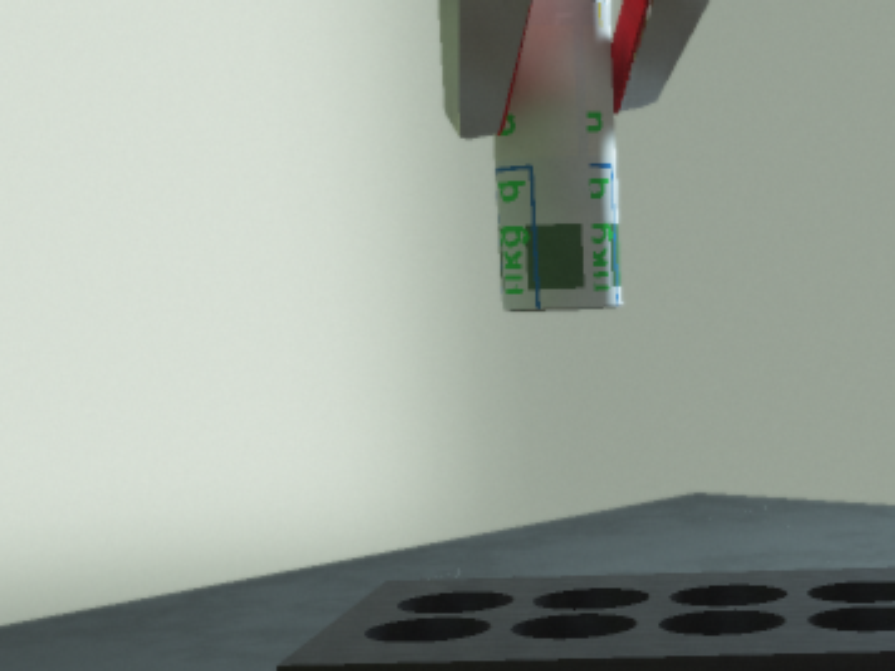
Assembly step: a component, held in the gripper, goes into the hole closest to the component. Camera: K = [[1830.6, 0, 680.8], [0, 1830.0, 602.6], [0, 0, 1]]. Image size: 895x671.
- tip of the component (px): (562, 309)
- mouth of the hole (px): (574, 625)
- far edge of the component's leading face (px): (562, 307)
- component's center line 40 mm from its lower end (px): (549, 38)
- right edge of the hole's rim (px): (637, 622)
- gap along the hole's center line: 49.5 mm
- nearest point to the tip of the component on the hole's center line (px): (558, 309)
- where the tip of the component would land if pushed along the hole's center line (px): (578, 624)

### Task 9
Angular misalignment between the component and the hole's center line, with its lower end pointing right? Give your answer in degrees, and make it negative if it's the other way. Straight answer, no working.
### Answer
-0.2

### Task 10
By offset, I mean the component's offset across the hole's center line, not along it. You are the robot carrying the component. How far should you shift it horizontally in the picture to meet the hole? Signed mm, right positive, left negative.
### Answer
-0.6 mm

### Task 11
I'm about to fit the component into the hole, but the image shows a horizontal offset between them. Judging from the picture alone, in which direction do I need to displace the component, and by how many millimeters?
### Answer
Left, 0.6 mm.
